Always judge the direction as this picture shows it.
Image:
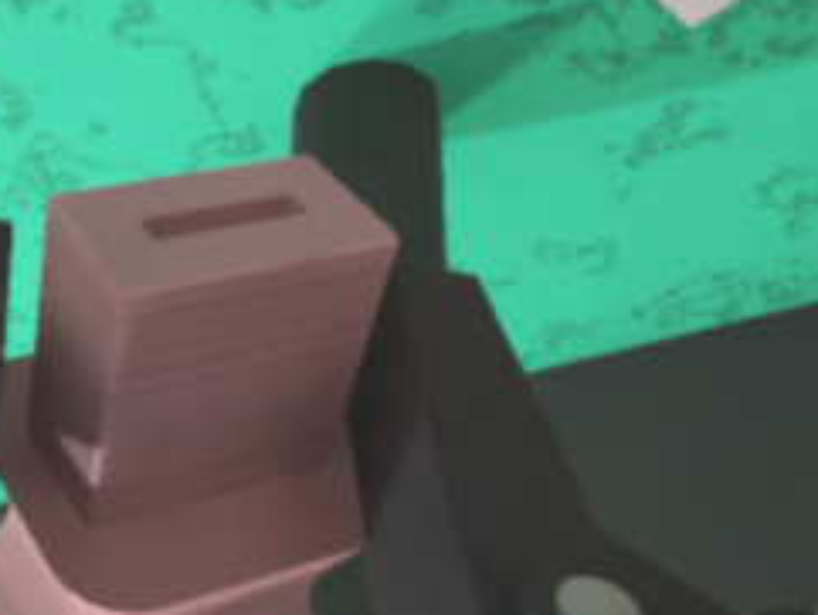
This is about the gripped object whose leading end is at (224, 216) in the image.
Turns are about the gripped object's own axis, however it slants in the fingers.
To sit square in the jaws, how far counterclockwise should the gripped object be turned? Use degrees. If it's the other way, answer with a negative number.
-28.4
